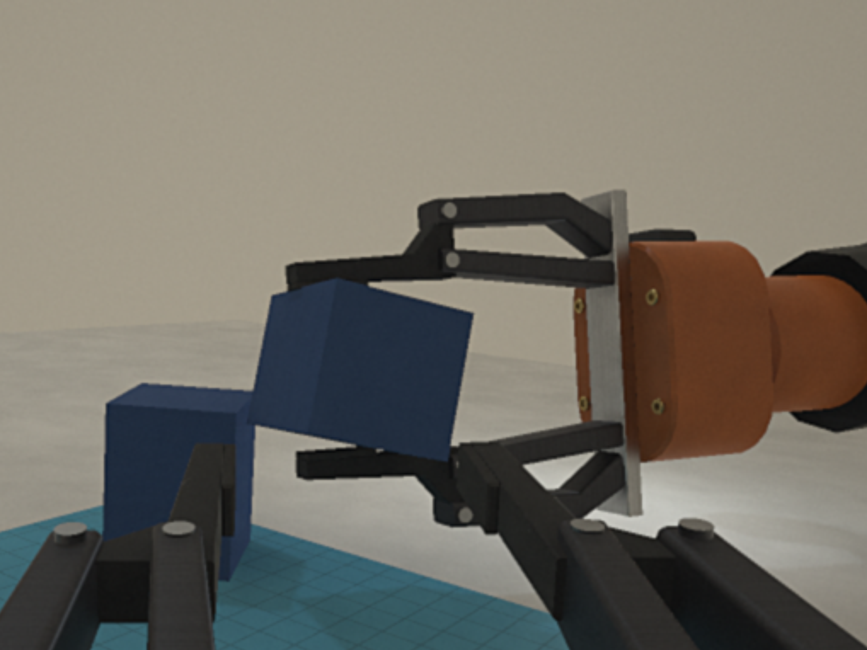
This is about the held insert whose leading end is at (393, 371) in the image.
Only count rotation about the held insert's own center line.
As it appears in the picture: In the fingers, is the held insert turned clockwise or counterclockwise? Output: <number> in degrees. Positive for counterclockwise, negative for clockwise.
-15
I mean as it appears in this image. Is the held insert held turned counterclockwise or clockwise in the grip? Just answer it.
Clockwise
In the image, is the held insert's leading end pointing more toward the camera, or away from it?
Toward
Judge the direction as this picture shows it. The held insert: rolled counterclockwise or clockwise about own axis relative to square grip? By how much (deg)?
Clockwise, 15°
